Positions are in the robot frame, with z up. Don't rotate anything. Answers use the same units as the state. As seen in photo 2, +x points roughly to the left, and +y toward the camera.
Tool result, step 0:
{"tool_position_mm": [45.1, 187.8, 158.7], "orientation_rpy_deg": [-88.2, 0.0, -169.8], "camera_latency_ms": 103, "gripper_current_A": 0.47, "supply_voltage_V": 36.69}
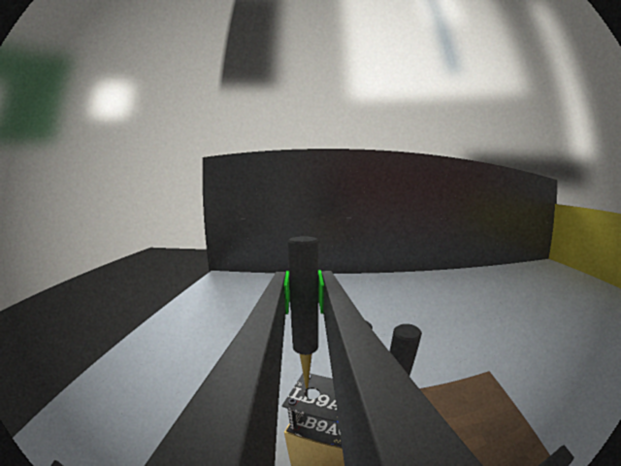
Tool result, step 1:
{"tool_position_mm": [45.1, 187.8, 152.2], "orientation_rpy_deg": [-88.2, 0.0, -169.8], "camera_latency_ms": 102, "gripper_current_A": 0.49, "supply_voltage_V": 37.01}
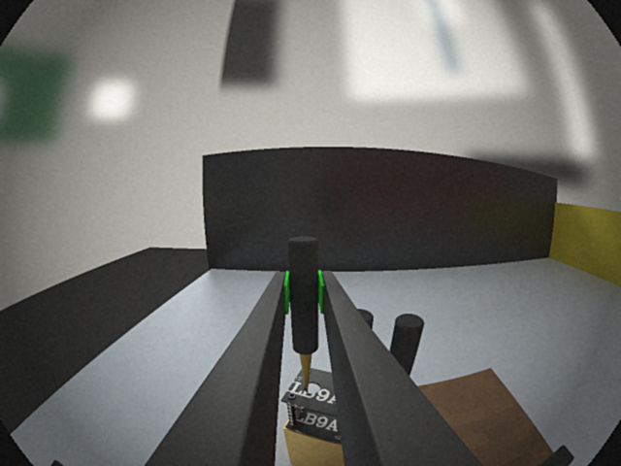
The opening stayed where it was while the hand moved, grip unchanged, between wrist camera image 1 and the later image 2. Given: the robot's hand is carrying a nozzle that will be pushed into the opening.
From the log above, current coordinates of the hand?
[45.1, 187.8, 152.2]
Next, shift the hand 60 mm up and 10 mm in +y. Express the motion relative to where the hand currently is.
[0.0, 10.0, 60.0]
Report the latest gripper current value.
0.49 A
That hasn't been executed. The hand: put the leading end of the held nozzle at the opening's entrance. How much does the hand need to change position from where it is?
[-3.2, -2.0, -1.6]
